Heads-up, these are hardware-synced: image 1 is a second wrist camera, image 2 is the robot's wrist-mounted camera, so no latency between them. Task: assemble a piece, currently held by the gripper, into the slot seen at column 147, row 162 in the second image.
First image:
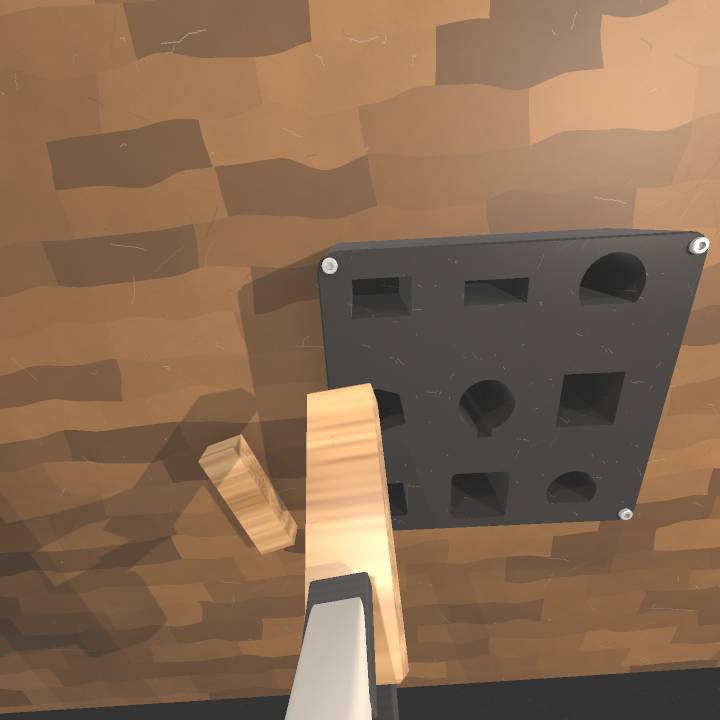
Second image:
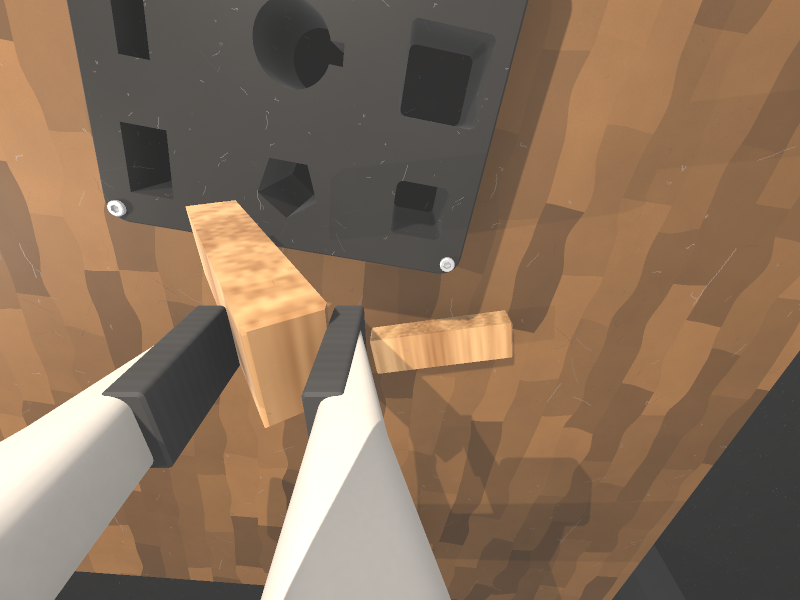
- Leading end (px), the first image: (343, 396)
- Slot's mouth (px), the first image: (381, 298)
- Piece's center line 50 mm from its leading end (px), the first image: (351, 533)
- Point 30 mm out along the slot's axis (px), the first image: (386, 316)
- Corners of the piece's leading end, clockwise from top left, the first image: (309, 393), (368, 382), (374, 400), (320, 409)
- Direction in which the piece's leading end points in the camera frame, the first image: [-0.08, -0.81, 0.58]
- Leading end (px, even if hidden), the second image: (219, 236)
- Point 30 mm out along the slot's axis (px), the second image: (87, 173)
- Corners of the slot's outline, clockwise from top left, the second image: (119, 121), (166, 130), (173, 199), (130, 192)
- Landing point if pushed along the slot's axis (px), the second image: (241, 222)
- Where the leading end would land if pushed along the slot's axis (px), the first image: (344, 376)
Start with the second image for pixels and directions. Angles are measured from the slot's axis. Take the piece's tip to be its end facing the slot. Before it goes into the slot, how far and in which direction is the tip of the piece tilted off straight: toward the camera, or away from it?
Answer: 31° away from the camera
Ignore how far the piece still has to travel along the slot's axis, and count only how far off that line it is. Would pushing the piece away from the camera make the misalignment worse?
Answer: No
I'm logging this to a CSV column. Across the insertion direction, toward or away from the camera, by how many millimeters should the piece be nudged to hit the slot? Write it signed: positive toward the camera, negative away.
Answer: -22
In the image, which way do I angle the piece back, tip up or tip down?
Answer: Tip down
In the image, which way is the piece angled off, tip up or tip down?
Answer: Tip up
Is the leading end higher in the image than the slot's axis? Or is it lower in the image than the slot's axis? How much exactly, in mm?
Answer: Lower, 32 mm
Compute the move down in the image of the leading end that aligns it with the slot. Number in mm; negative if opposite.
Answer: -32
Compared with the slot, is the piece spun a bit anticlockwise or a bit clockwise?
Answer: anticlockwise
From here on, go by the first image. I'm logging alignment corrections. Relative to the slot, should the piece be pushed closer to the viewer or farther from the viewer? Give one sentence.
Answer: It should be pushed closer to the viewer.
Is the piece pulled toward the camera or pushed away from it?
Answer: pushed
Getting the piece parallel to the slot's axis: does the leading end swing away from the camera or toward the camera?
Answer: Away
